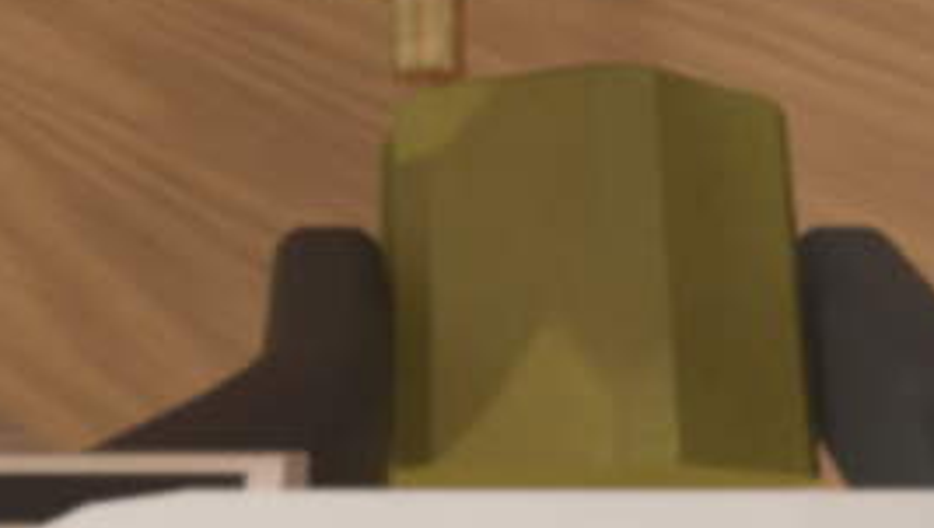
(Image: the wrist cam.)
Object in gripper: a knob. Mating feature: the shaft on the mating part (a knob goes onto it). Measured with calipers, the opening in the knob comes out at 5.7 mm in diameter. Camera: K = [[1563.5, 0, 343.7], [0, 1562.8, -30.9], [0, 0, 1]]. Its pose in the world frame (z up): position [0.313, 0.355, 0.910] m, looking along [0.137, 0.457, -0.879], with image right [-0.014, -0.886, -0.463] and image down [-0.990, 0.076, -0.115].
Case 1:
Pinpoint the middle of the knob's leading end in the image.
(575, 129)

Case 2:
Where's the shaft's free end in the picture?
(429, 75)

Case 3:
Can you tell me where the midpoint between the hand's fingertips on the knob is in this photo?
(578, 300)

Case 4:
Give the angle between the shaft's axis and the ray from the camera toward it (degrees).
77

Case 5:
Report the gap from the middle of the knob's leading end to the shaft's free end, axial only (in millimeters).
4

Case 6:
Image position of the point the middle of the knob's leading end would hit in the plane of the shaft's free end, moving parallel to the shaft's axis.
(572, 66)

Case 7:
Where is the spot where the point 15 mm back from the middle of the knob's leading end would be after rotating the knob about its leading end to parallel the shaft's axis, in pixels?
(584, 348)

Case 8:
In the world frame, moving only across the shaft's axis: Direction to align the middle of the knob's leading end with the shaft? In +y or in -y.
+y

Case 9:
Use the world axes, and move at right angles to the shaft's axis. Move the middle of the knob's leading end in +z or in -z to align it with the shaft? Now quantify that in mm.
2 mm +z

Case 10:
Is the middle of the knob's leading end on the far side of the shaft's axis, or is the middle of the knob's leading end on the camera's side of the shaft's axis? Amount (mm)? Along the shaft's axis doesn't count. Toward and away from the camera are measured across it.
2 mm to the camera's side

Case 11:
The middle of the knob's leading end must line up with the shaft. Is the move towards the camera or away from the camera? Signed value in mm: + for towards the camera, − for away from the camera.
-2

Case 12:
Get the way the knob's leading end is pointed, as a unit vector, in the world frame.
[0.97, 0.09, -0.24]

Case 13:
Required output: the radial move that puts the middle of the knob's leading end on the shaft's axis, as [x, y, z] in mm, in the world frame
[-0.3, 10.2, 2.3]

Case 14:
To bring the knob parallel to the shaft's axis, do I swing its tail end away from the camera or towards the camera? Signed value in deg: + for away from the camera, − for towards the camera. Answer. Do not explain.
6

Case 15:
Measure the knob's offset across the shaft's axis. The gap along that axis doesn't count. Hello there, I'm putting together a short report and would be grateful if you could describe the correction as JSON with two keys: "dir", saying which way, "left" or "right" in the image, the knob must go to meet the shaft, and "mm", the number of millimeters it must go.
{"dir": "left", "mm": 10}
